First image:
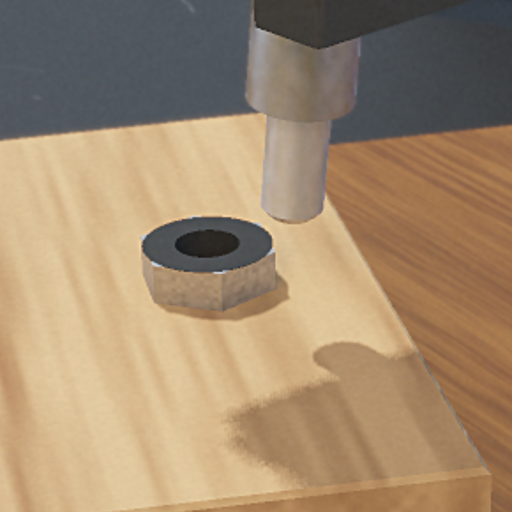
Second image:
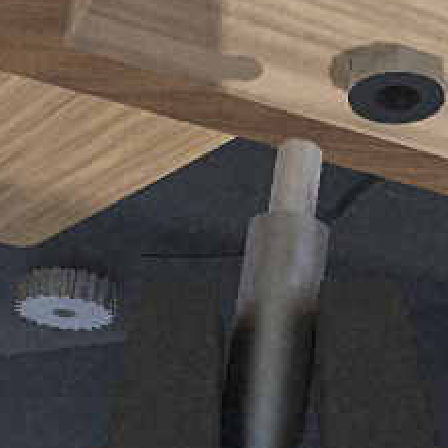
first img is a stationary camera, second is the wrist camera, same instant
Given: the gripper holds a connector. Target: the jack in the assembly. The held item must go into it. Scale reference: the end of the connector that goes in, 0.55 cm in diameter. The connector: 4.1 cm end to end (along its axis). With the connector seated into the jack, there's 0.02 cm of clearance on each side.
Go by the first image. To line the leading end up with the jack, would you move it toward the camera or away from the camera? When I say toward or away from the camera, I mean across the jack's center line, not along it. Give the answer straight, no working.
away
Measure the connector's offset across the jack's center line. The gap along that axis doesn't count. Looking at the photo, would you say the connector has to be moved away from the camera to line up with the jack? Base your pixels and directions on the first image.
Yes
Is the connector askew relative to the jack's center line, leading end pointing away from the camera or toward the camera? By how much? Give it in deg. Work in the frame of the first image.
away, 3°
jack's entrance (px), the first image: x=207, y=244
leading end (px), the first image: x=291, y=214
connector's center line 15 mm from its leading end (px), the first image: x=303, y=55
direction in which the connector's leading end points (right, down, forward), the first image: [-0.02, 0.86, 0.50]
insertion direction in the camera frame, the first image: [0.06, 0.89, 0.46]
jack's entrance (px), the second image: x=396, y=98
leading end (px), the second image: x=300, y=145
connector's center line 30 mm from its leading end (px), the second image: x=267, y=388
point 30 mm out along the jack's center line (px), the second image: x=400, y=329
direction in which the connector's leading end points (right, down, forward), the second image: [0.14, -0.88, 0.46]
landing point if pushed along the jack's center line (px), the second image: x=302, y=98
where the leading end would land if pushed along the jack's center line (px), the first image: x=292, y=284
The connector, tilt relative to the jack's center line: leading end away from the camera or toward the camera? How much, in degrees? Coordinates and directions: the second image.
toward, 2°
